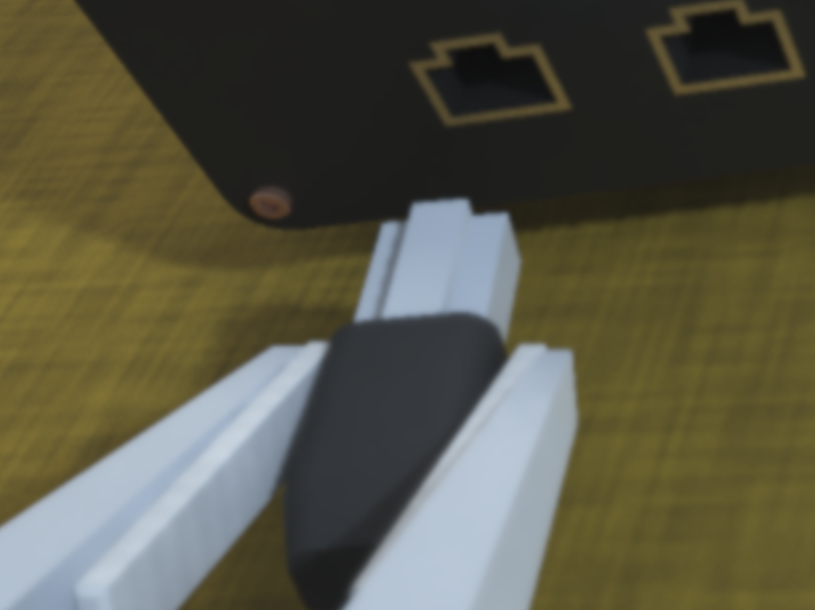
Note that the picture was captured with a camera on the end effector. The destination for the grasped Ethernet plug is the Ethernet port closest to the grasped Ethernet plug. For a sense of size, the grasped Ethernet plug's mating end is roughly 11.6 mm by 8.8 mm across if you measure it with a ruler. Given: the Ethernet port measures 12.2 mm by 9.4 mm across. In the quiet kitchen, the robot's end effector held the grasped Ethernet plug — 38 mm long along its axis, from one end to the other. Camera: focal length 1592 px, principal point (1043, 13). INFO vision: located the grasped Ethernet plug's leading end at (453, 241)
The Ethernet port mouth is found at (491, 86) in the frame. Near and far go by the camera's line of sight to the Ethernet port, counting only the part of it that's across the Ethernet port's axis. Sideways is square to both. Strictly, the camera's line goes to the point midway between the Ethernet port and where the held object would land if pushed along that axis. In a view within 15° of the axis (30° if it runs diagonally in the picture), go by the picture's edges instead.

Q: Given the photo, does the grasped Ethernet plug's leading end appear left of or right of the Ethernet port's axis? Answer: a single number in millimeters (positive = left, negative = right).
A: -1.9

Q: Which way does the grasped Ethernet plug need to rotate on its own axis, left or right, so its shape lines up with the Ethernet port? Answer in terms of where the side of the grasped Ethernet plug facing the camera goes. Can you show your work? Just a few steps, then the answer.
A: Across its tip, its midline runs from (391, 246) to (514, 236)
Matched to the Ethernet port, that would run from (395, 254) to (511, 228)
So it's rolled about 11° right
So: left

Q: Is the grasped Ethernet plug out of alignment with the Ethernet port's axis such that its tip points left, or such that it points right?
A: left

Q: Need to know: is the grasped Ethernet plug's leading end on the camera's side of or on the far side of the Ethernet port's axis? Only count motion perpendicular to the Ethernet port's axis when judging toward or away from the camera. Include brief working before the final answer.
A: Tip at (453, 241), Ethernet port at (491, 86)
Gap along the axis ≈ 19.5 mm
Pushed straight in, it lands at (504, 103)
Its miss has a component of 12.2 px away from the camera
Scale that way ≈ 6.56 px/mm
Offset = 12.2 / 6.56 = 1.9 mm
So: far side

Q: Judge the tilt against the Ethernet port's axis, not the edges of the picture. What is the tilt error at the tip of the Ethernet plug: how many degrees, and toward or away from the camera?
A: 7° away from the camera

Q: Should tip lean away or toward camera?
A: toward

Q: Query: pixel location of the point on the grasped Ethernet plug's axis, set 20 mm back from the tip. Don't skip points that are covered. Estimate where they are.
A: (414, 402)

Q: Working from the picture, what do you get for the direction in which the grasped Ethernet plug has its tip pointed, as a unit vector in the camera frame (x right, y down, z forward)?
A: [-0.13, -0.59, 0.80]

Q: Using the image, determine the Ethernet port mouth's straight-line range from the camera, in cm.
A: 17.9 cm

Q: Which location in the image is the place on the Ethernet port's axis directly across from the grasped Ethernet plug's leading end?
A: (438, 223)
